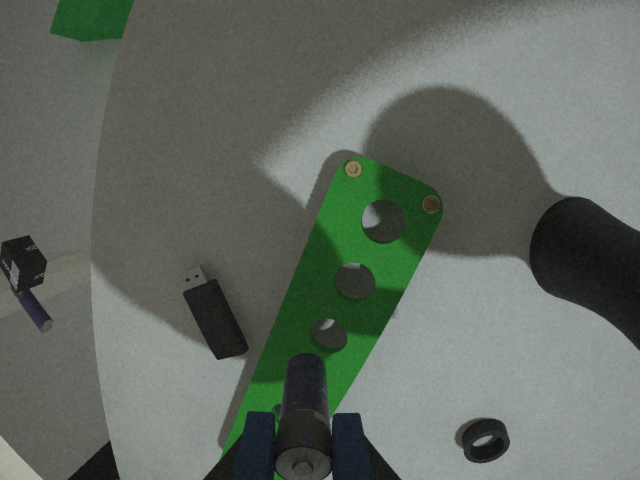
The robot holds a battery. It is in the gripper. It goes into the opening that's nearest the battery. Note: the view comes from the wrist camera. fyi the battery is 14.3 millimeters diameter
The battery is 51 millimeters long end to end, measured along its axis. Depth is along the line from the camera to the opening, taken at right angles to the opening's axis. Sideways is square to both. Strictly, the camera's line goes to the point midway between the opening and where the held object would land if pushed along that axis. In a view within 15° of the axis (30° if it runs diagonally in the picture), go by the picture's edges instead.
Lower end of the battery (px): (306, 369)
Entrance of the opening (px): (328, 336)
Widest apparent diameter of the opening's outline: 40 px
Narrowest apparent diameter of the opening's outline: 34 px
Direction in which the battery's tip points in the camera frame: [-0.02, -0.12, 0.99]
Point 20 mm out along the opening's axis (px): (316, 362)
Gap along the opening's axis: 17.3 mm
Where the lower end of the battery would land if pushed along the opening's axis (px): (317, 346)
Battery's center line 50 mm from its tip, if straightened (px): (254, 471)
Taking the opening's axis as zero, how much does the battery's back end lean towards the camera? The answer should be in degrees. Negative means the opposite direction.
10
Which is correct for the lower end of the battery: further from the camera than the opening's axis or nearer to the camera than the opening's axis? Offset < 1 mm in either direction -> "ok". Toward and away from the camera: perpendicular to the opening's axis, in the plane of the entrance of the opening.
Further
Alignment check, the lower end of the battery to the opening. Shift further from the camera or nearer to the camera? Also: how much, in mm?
Nearer, 6.6 mm
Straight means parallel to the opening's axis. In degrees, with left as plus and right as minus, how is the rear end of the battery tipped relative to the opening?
-11°
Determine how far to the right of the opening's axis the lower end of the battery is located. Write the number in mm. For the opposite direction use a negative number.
-2.2
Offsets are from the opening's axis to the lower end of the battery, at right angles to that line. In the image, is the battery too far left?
Yes
